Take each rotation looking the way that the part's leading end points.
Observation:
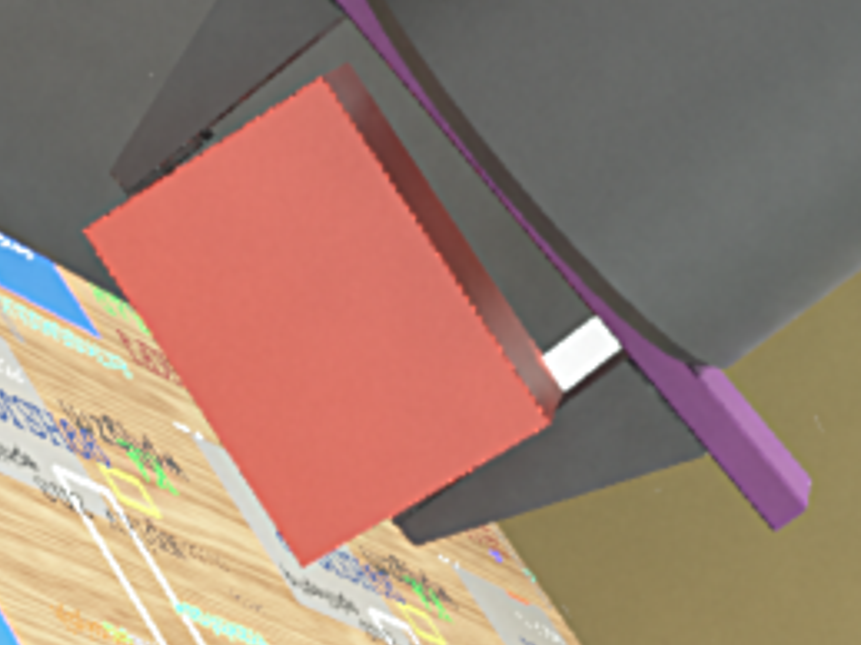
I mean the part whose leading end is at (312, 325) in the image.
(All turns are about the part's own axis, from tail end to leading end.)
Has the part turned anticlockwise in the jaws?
Yes
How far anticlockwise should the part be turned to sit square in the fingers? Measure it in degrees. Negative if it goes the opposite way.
-6.2
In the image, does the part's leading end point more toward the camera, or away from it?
Toward
